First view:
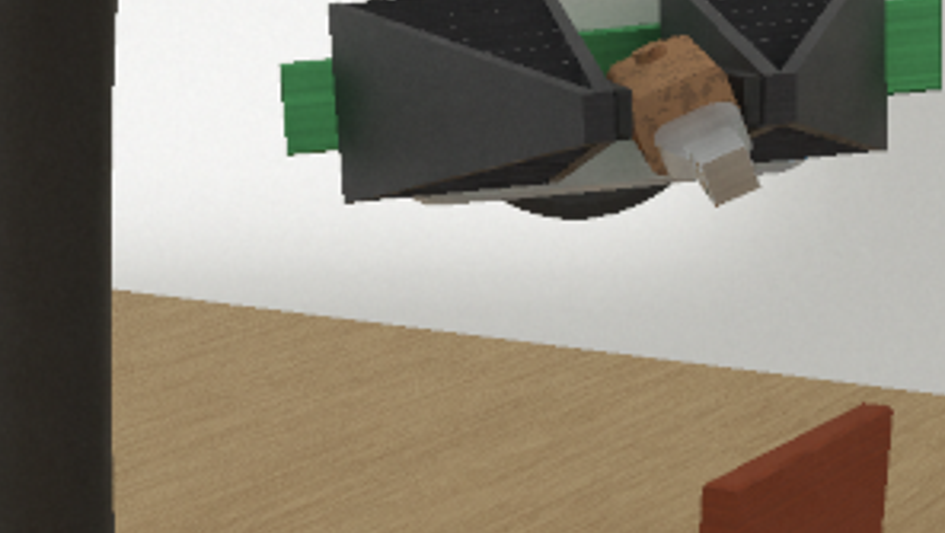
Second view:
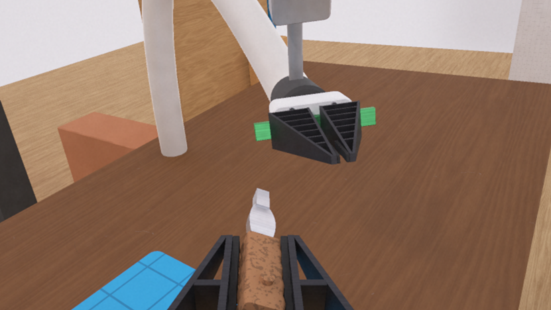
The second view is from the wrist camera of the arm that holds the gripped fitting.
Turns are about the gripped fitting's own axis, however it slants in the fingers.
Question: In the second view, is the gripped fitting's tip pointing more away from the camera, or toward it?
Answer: Away
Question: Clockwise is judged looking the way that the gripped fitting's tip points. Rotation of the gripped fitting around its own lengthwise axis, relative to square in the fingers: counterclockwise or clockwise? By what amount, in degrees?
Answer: Clockwise, 19 degrees
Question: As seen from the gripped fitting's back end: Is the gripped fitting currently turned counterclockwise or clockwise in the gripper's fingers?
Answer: Clockwise
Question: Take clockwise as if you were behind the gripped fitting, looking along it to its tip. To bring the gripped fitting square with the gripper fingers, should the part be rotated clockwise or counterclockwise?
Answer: Counterclockwise
